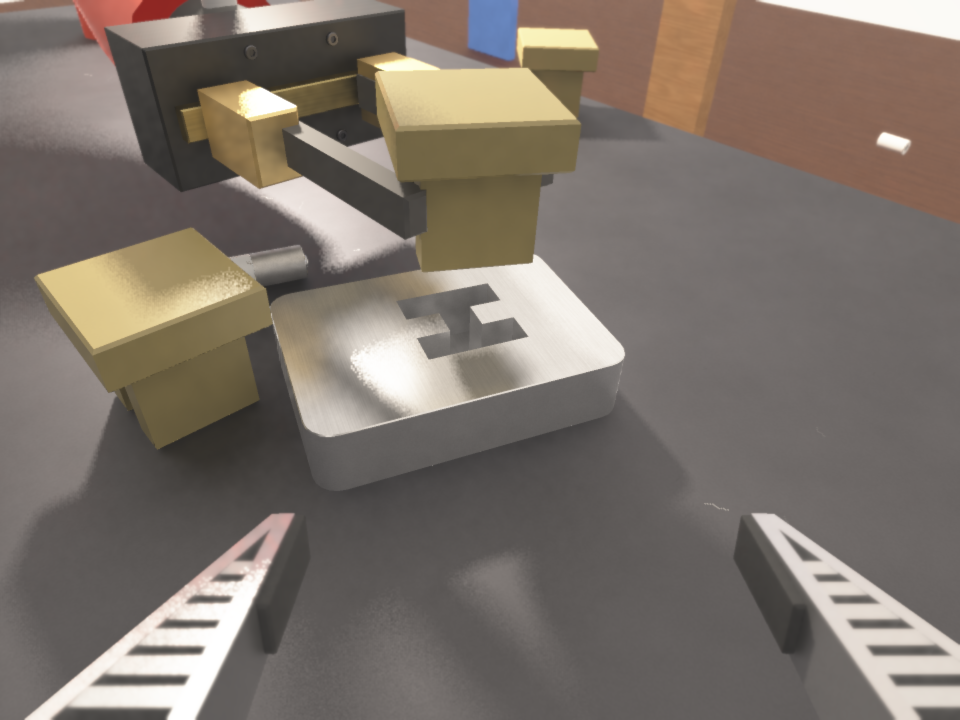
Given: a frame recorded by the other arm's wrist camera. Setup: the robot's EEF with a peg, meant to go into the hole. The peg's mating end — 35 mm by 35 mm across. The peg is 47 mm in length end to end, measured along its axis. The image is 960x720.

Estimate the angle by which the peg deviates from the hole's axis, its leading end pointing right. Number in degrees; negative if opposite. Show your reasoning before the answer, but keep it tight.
Leading end at (466, 241)
30 mm back along its center line: (469, 152)
If it were straight, that would be at (468, 152)
The difference has a component of 0.9 px right
At about 3.34 px/mm, that's 0.9 / 3.34 = 0.3 mm
Its rear end leans asin(0.3 / 30) = 1° that way, so its leading end points left
Answer: -1

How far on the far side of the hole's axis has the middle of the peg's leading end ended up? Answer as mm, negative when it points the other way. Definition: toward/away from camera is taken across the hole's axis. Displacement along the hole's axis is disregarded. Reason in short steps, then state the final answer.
Leading end at (466, 241), hole at (460, 318)
Gap along the axis ≈ 26.1 mm
Pushed straight in, it lands at (464, 307)
Its miss has a component of 10.8 px away from the camera
Scale that way ≈ 1.65 px/mm
Offset = 10.8 / 1.65 = 6.5 mm
Answer: +6.5

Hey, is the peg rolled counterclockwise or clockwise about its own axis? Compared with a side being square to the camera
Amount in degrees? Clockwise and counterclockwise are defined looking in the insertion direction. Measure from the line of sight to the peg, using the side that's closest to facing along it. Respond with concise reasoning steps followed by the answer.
Across its leading end, its midline runs from (415, 245) to (515, 238)
Square to the camera, that would run from (415, 239) to (517, 243)
So it's rolled about 13° counterclockwise
Answer: Counterclockwise, 13 deg

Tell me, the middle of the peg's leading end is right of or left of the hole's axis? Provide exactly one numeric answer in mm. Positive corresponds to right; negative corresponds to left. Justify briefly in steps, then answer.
Leading end at (466, 241), hole at (460, 318)
Gap along the axis ≈ 26.1 mm
Pushed straight in, it lands at (464, 307)
Its miss has a component of 4.3 px right
Scale that way ≈ 2.87 px/mm
Offset = 4.3 / 2.87 = 1.5 mm
Answer: +1.5

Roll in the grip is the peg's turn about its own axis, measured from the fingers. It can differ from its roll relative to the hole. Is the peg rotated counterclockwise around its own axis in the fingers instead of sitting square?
No

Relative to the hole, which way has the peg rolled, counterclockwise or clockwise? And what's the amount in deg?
Clockwise, 10 deg

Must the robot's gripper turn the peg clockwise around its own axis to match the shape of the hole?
No

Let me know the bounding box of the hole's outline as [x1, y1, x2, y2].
[396, 285, 528, 357]

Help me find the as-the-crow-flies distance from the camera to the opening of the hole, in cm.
22.9 cm

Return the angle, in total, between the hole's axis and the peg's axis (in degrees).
1 deg
